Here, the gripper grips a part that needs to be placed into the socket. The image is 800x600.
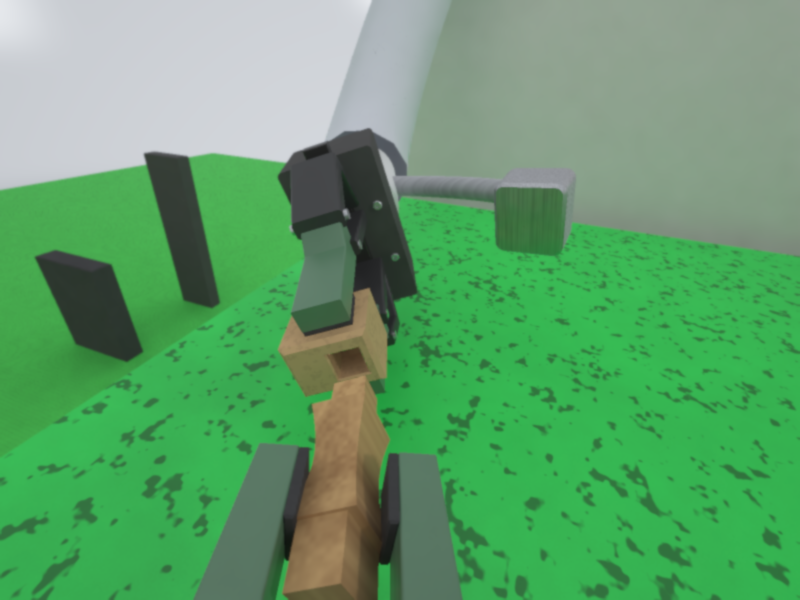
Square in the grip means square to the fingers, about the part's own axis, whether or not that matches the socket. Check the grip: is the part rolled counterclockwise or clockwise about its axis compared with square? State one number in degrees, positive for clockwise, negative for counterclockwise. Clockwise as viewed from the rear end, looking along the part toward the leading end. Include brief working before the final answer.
Across its leading end, its midline runs from [341, 393] to [370, 386]
Square in the fingers, that would run from [340, 389] to [371, 391]
So it's rolled about 25° counterclockwise
Final answer: -25
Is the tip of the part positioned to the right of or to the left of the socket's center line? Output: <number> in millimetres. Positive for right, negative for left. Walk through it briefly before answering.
Leading end at [356, 390], socket at [348, 364]
Gap along the axis ≈ 13.9 mm
Pushed straight in, it lands at [359, 362]
Its miss has a component of 10.3 px right
Scale that way ≈ 2.78 px/mm
Offset = 10.3 / 2.78 = 3.7 mm
Final answer: 3.7
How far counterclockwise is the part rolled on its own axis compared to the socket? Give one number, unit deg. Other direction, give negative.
1
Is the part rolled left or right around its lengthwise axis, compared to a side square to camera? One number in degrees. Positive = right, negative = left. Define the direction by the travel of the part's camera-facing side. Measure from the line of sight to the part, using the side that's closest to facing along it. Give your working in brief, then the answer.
Across its leading end, its midline runs from [341, 393] to [370, 386]
Square to the camera, that would run from [340, 388] to [371, 391]
So it's rolled about 26° left
Final answer: -26
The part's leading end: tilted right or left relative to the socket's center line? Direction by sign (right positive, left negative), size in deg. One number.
0
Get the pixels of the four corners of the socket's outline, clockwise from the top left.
[326, 356], [358, 348], [369, 372], [338, 380]
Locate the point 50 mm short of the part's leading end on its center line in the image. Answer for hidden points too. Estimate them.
[337, 558]
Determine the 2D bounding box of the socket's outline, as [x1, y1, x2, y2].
[326, 348, 369, 380]
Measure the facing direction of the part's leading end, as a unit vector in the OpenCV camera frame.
[-0.02, -0.52, 0.86]
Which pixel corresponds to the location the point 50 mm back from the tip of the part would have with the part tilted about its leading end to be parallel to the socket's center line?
[337, 558]
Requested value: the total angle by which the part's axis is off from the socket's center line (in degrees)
0 degrees
